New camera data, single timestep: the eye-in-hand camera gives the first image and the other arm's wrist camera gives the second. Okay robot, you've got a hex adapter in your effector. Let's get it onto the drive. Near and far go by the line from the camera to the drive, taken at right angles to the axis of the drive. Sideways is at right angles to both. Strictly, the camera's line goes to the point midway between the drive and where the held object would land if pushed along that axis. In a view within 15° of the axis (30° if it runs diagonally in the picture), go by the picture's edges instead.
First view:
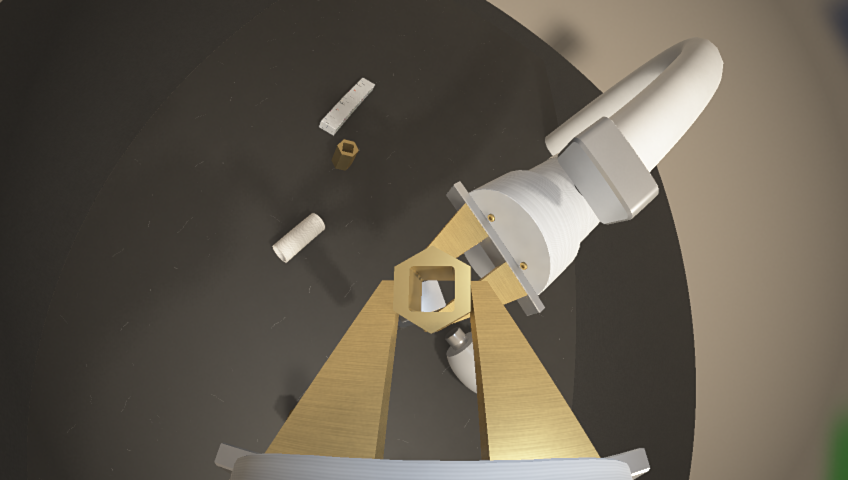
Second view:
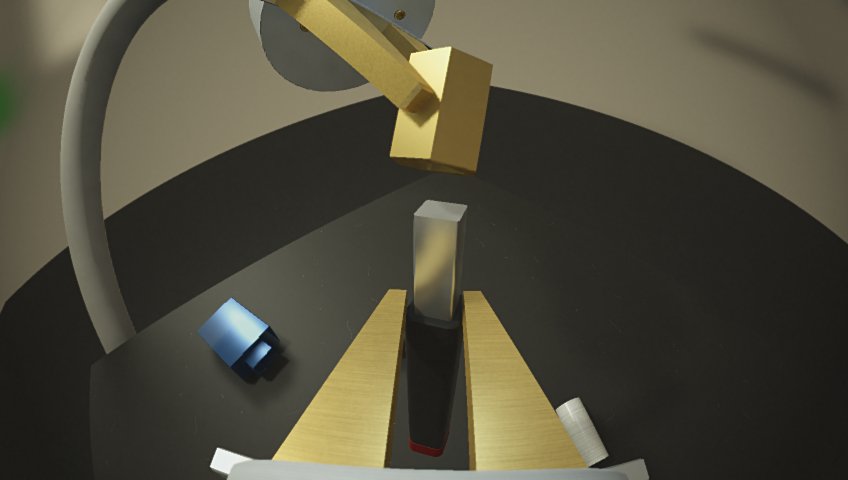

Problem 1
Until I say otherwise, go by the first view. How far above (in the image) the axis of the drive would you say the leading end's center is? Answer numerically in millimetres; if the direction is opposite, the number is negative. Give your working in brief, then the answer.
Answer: Leading end at (438, 297), drive at (427, 296)
Gap along the axis ≈ 12.0 mm
Pushed straight on, it lands at (429, 302)
Its miss has a component of 6.1 px toward the bottom of the picture
Scale that way ≈ 2.41 px/mm
Offset = 6.1 / 2.41 = 2.5 mm
So: -2.5
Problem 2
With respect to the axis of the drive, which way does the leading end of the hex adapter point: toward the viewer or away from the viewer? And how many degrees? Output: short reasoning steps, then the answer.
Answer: Leading end at (438, 297)
20 mm back along its center line: (434, 292)
If it were straight, that would be at (458, 286)
The difference has a component of 21.6 px toward the viewer
At about 2.91 px/mm, that's 21.6 / 2.91 = 7.4 mm
Its tail end leans asin(7.4 / 20) = 22° that way, so its leading end points away from the viewer
So: 22 degrees away
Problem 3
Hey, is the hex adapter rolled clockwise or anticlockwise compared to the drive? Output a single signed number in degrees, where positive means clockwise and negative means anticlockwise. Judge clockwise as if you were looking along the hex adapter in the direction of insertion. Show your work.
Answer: Across its leading end, its midline runs from (410, 297) to (468, 297)
Matched to the drive, that would run from (411, 307) to (466, 287)
So it's rolled about 21° clockwise
So: 21
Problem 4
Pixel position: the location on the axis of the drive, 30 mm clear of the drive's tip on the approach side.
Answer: (453, 280)
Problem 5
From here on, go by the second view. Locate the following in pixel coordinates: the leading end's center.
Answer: (434, 167)
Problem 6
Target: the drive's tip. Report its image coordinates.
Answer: (441, 209)
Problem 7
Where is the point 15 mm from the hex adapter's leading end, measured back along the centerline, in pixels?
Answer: (443, 115)
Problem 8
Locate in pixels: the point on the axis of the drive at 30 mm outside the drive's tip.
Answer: (445, 101)
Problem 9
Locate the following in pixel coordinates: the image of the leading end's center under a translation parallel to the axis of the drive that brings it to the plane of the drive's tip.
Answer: (432, 208)
